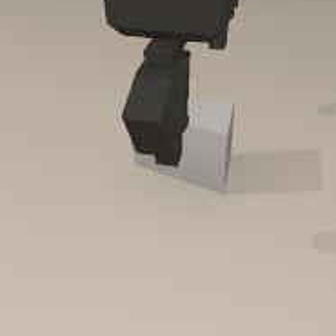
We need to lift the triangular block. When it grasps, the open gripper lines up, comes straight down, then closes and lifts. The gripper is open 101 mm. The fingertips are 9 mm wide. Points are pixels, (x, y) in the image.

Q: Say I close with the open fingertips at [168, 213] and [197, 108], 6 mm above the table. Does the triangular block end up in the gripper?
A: Yes
